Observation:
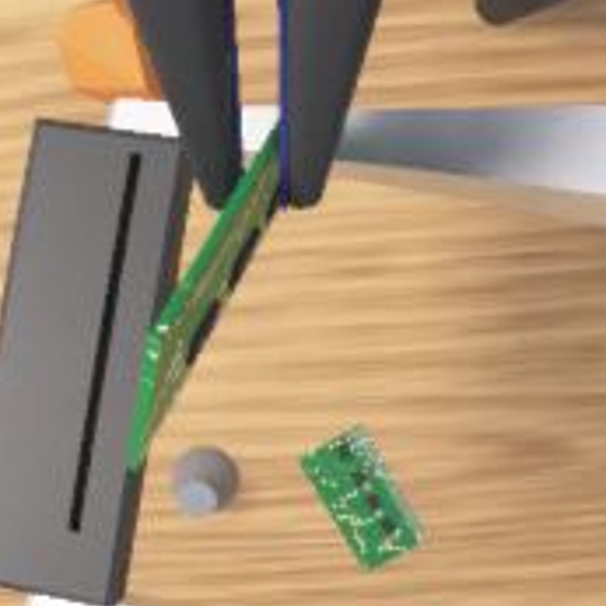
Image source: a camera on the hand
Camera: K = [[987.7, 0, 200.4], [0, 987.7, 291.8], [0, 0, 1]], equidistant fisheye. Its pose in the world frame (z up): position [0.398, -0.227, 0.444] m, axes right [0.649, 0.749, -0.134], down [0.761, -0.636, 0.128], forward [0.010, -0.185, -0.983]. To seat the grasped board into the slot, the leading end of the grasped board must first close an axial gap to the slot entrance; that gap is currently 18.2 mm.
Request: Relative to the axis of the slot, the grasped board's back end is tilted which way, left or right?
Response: Right
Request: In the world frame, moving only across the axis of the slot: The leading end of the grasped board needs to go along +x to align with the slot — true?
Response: No
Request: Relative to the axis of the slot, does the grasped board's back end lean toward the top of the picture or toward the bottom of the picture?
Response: Up
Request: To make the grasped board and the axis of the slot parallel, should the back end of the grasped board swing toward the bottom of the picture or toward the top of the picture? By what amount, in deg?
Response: 29° down
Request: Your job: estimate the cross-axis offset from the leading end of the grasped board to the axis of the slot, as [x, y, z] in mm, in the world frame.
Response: [-9.0, -21.4, 3.0]
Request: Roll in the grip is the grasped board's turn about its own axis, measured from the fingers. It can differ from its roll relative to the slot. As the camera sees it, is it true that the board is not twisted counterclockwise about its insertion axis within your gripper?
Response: Yes
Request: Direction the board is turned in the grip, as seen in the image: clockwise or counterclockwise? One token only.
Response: clockwise
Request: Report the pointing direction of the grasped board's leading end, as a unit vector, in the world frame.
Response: [0.34, -0.60, -0.72]
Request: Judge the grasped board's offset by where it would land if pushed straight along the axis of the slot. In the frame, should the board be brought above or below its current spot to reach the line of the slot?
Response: Below
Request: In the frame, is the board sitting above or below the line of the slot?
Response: Above
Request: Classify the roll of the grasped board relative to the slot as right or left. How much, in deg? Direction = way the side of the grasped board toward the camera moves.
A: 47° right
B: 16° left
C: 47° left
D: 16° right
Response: B
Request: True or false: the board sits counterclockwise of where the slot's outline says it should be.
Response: False.
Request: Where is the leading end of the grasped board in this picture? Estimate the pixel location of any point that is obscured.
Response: [228, 292]
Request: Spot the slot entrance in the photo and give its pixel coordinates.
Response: [104, 342]
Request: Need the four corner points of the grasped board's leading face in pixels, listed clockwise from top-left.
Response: [297, 156], [306, 159], [140, 465], [129, 460]
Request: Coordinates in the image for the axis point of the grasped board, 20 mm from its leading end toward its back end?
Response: [251, 211]
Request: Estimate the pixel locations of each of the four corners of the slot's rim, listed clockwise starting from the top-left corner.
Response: [130, 155], [142, 157], [80, 529], [67, 526]
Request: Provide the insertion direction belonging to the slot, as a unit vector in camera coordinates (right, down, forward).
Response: [0.07, 0.08, 0.99]
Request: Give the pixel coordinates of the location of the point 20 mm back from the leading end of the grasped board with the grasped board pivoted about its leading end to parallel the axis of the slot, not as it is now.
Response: [222, 280]
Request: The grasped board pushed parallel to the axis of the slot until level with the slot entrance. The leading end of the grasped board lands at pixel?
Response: [232, 300]
